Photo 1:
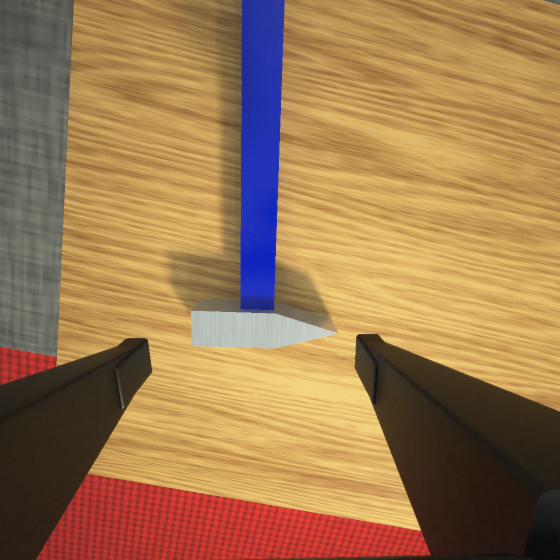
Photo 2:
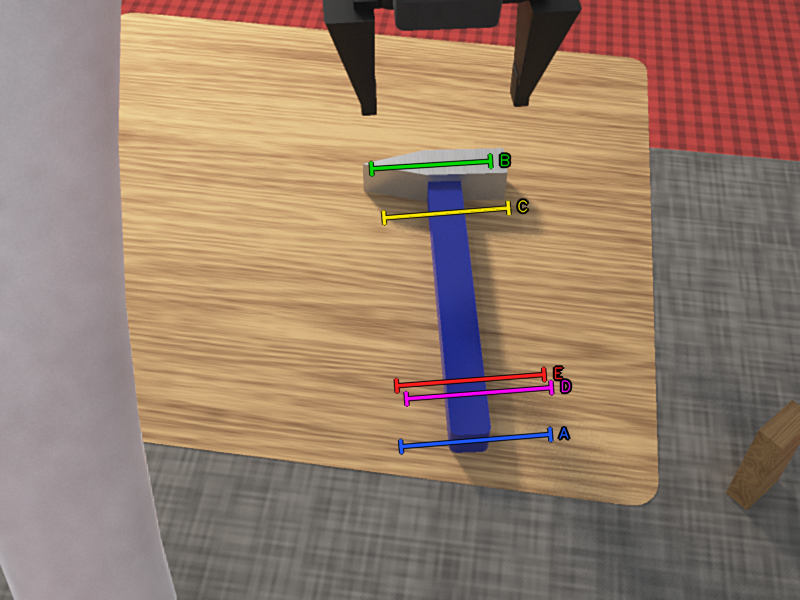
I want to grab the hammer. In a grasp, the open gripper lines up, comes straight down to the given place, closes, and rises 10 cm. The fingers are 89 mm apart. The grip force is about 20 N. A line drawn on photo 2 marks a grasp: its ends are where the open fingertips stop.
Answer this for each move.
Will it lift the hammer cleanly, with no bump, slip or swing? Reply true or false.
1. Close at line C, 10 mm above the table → true
